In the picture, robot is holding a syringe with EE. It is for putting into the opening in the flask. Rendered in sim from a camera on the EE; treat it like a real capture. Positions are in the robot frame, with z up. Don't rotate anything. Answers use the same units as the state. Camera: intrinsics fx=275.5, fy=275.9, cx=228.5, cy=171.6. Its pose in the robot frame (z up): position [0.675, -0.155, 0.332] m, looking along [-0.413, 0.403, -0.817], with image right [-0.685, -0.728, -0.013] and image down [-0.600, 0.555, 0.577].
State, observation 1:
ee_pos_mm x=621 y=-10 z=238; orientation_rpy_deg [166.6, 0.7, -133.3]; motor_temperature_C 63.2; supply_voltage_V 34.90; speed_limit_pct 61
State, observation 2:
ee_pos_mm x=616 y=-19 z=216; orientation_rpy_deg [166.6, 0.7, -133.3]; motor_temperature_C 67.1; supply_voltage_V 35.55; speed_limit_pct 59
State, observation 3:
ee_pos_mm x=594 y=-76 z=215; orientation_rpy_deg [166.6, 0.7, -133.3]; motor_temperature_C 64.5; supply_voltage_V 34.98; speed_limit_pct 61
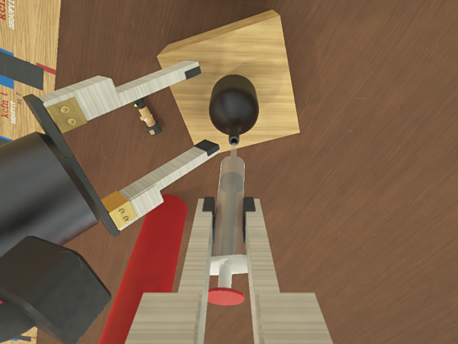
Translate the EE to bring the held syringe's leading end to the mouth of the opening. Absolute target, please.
x=592 y=-74 z=205
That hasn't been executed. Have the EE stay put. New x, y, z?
x=594 y=-76 z=215
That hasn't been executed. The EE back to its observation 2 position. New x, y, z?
x=616 y=-19 z=216
